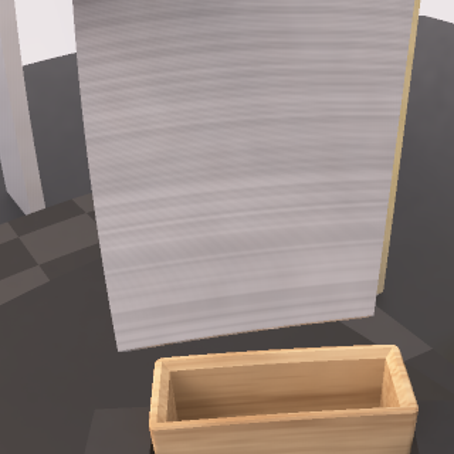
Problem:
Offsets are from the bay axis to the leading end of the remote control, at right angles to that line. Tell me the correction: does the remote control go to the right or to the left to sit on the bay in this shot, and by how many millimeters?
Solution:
To the right, 6.8 millimeters

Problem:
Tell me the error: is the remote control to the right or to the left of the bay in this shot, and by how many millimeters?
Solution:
To the left, 6.8 millimeters

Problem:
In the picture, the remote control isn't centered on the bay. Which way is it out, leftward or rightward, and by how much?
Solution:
Leftward, 6.8 mm

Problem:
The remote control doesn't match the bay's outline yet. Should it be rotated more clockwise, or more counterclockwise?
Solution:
It should be rotated more clockwise.

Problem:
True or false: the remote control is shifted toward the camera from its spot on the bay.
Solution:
True

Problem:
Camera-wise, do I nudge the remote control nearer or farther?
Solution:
farther
